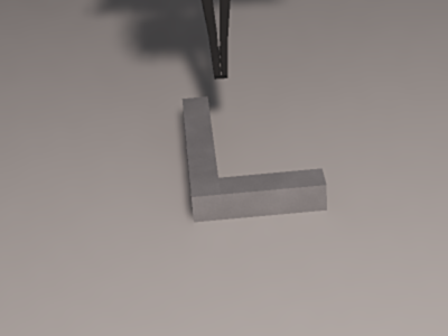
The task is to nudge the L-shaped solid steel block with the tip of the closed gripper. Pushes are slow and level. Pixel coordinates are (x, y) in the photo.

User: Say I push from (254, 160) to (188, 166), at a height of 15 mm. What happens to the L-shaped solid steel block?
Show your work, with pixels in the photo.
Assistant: In the photo, it goes mostly left.
The center of mass is at (225, 168). Projected to the push's height, it's at (225, 162).
The push's line passes through the center of mass.
Pushing left, through the center of mass, slides it with almost no turn.
Answer: It slides along with almost no turn.
